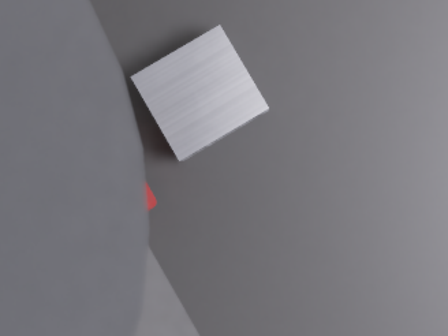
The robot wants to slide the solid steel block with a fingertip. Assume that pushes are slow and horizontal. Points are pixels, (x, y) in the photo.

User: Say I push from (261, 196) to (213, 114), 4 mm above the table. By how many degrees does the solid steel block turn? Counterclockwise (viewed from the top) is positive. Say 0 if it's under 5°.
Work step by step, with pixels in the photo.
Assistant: In the photo, it goes mostly up.
The center of mass is at (201, 94).
The push's line passes through the center of mass.
Pushing up, through the center of mass, slides it with almost no turn.
Answer: 0
